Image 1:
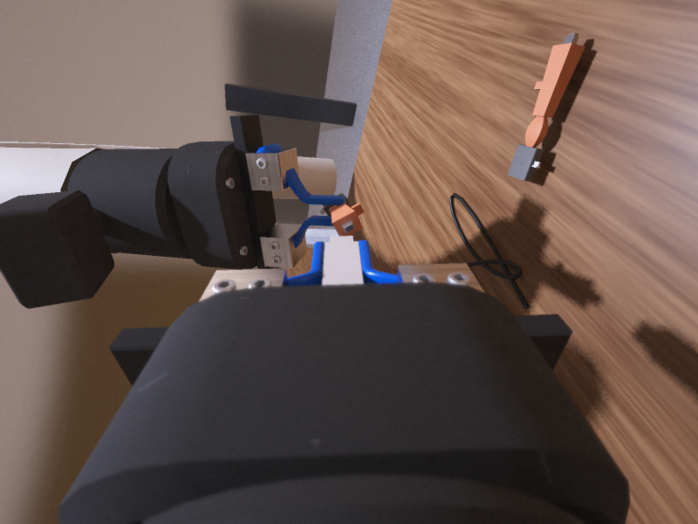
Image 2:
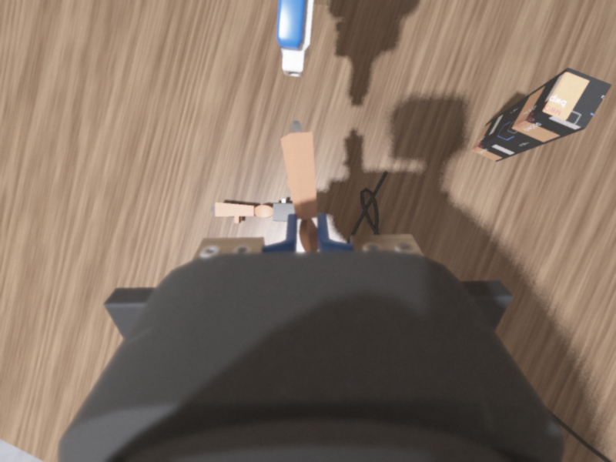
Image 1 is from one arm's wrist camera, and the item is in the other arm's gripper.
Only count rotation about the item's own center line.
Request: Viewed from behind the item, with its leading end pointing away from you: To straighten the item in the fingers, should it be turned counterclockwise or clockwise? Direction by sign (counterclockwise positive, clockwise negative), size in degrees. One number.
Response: 24
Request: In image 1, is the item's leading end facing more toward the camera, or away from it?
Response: Toward
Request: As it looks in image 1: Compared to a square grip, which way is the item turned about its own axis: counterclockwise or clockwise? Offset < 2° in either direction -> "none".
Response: Counterclockwise
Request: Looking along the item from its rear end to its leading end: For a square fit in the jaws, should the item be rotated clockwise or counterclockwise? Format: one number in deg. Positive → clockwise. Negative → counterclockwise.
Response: -24
